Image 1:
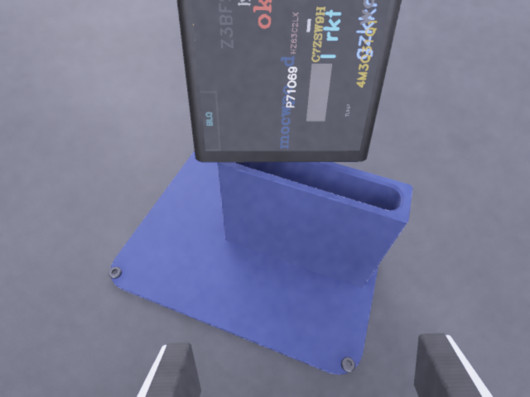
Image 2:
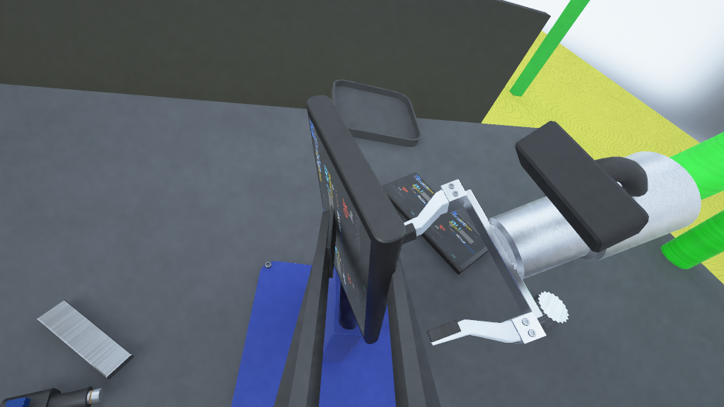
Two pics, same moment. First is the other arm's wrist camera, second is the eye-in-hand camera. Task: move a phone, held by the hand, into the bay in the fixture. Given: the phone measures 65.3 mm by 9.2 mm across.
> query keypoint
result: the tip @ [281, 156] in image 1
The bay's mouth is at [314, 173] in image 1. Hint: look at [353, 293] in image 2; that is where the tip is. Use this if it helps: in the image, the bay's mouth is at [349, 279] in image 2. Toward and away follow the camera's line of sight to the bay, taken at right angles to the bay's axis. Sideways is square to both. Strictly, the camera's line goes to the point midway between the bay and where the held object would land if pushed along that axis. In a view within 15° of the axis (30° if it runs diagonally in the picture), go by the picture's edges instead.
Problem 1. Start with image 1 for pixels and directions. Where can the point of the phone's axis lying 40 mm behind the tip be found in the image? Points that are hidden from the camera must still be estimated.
[288, 43]
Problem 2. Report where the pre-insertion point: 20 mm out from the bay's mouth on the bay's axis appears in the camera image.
[323, 135]
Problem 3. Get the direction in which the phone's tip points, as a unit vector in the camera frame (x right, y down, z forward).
[-0.03, 0.81, 0.58]
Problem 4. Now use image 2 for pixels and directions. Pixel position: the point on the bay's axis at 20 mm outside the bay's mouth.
[356, 264]
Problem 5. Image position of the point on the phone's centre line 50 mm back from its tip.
[352, 262]
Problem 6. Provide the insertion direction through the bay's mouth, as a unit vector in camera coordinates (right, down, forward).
[-0.27, 0.65, 0.71]
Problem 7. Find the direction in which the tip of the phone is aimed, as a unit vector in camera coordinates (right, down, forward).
[-0.01, 0.57, 0.82]
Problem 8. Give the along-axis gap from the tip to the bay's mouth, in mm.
5.4 mm
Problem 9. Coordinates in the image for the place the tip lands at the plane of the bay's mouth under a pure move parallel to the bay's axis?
[351, 297]
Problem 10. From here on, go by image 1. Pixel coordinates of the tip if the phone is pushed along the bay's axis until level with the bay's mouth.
[280, 166]
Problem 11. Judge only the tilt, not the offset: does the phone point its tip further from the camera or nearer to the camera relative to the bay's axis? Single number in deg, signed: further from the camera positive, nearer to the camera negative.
-16
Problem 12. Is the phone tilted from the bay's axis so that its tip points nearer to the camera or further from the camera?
Nearer
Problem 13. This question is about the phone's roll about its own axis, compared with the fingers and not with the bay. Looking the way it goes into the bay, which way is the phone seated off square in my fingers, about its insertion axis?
Counterclockwise
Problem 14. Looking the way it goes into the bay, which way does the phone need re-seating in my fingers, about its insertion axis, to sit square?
Clockwise
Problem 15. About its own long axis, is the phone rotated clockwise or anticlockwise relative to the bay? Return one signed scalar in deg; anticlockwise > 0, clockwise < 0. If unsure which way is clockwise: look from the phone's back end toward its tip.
23
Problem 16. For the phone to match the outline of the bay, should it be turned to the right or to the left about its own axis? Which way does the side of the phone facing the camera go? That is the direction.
Left
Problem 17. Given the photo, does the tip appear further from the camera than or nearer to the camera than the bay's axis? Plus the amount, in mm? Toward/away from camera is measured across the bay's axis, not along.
Further, 1.0 mm
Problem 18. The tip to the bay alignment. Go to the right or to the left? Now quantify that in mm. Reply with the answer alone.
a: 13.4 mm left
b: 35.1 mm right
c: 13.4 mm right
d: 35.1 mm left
c
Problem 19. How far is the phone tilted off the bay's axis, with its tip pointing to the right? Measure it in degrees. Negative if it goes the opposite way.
4
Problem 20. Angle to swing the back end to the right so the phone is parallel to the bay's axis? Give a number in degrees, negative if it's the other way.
4
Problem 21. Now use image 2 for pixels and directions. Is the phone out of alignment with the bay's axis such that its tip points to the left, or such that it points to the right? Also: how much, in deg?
Right, 10°
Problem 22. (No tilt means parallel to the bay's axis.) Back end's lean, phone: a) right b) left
b
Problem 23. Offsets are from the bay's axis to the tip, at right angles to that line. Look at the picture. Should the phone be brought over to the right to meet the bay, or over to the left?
left
